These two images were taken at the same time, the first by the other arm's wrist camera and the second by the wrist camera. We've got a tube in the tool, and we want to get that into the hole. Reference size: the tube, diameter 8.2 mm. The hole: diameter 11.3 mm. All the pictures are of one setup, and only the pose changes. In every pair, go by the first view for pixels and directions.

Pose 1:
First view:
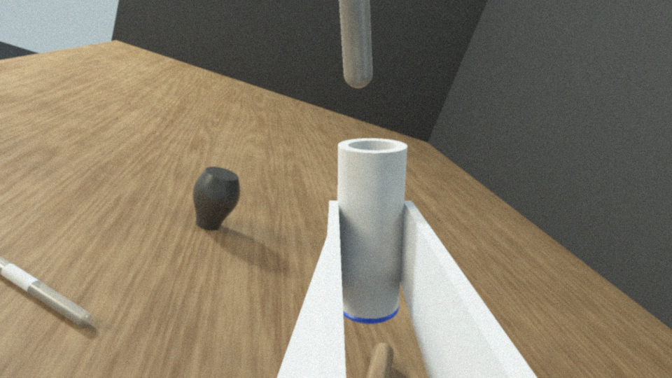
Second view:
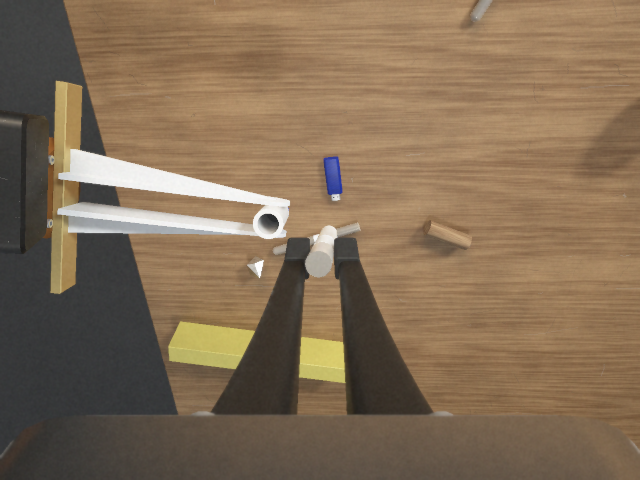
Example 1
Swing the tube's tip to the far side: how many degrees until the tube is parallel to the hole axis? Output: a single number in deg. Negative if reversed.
-3.9
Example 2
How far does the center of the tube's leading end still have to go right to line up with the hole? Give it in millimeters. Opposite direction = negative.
3.8
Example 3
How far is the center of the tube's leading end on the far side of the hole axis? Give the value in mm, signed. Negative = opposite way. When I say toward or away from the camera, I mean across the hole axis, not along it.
31.7
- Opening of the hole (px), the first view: (372, 145)

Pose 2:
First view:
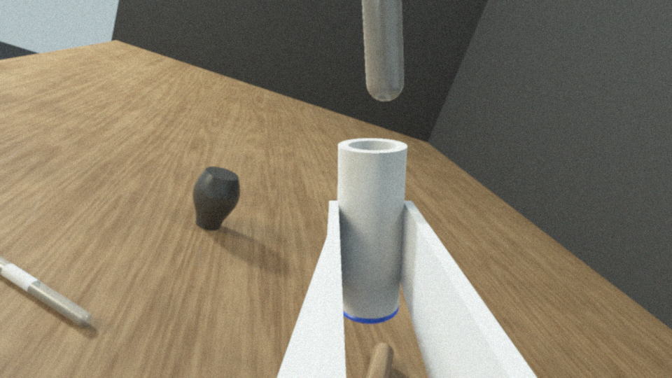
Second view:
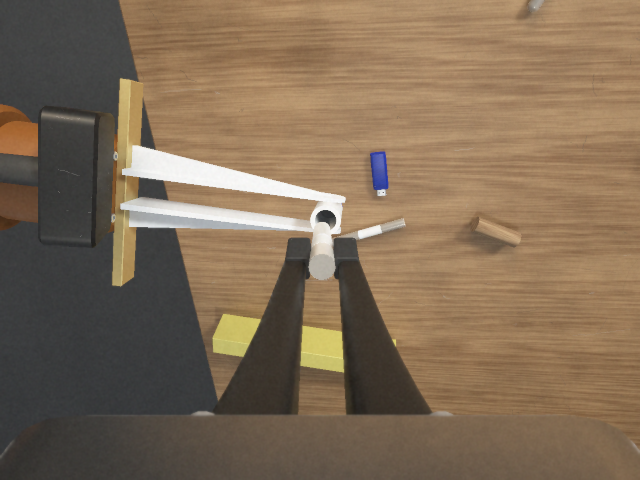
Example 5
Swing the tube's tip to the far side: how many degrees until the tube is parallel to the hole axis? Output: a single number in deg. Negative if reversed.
2.6
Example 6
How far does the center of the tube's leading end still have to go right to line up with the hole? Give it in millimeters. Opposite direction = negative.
-2.7
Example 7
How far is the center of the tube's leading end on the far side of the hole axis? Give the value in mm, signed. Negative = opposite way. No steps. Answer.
-0.6
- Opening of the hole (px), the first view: (372, 145)

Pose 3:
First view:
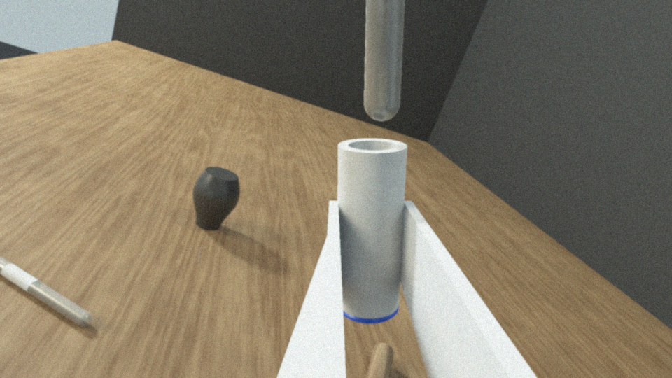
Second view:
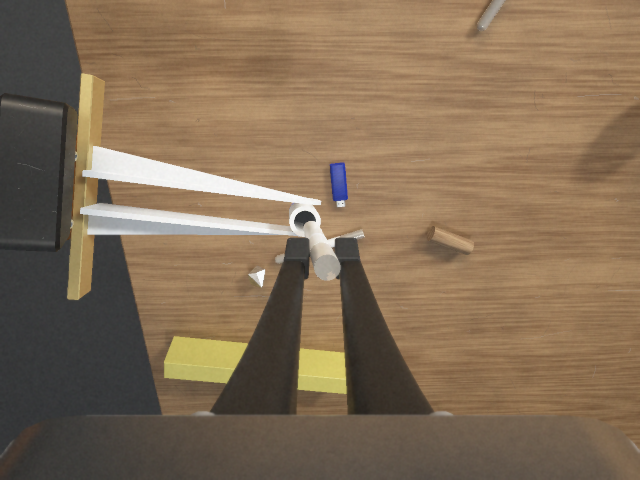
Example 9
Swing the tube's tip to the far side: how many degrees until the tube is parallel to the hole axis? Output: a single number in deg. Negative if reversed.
0.0
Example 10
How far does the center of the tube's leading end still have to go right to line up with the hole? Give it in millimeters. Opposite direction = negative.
-1.9
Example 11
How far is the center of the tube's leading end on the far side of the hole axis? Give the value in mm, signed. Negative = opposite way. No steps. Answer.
3.2
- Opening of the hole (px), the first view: (372, 145)

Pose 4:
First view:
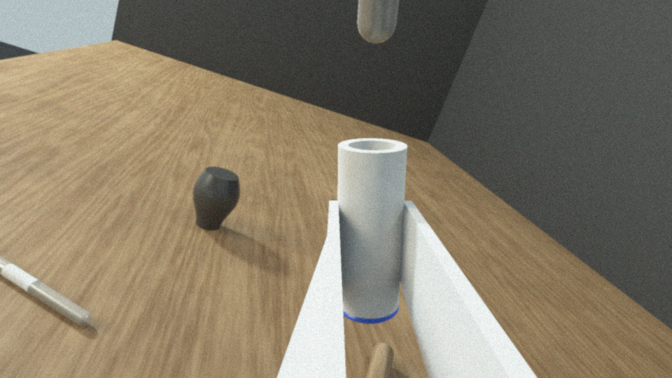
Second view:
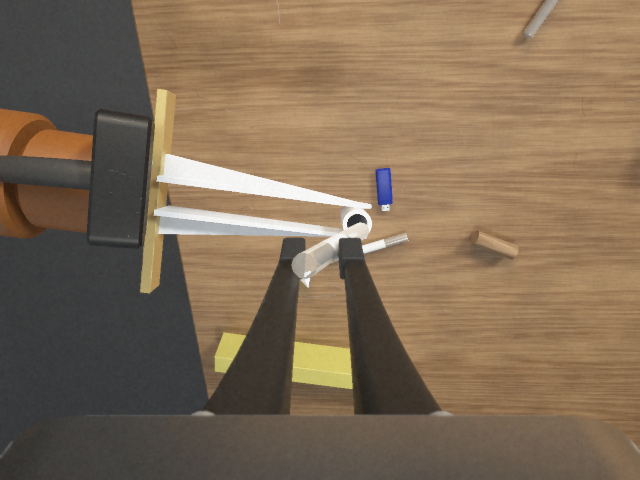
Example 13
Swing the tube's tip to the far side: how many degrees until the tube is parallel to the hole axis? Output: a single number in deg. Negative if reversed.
-16.3
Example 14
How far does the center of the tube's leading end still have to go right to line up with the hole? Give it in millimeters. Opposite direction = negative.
0.0
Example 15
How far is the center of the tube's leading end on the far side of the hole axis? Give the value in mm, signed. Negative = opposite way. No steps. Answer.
0.8
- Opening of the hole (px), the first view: (372, 145)
